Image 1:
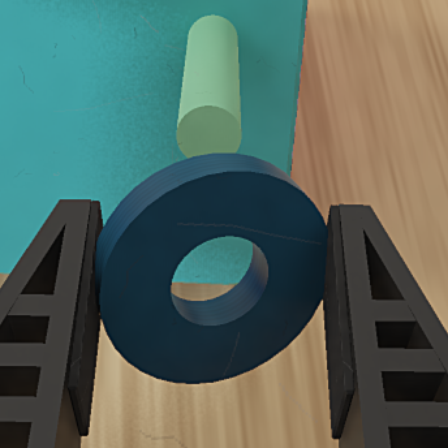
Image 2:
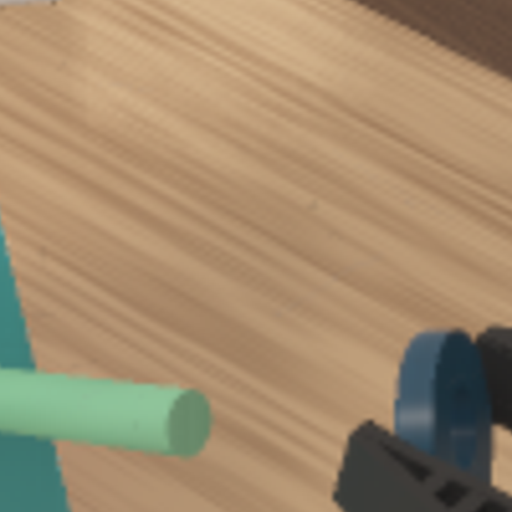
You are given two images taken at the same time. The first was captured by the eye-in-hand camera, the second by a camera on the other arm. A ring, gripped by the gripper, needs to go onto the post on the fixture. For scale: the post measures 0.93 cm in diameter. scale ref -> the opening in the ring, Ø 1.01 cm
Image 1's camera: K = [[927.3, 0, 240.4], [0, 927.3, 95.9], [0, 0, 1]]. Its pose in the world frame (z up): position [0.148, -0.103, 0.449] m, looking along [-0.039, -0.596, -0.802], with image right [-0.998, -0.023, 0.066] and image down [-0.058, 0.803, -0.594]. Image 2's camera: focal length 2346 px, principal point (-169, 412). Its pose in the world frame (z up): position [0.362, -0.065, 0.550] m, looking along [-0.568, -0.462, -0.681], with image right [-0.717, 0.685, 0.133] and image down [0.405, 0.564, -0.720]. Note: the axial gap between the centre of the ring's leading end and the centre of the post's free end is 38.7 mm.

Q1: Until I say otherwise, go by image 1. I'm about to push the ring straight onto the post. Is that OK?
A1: No. Swing the ring's rear end 19 degrees left, pivoting on its leading end. Shift the ring 3 mm farther from the camera. Then push it straight on.
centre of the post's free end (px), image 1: (208, 135)
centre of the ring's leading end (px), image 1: (206, 258)
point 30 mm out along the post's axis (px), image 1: (204, 243)
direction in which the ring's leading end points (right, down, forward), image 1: [-0.33, -0.36, 0.87]
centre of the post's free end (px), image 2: (189, 423)
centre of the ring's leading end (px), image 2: (427, 429)
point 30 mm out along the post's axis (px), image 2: (372, 447)
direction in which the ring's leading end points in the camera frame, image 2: [-0.84, 0.05, 0.54]
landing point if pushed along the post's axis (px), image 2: (185, 400)
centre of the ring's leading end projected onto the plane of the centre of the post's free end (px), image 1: (211, 114)
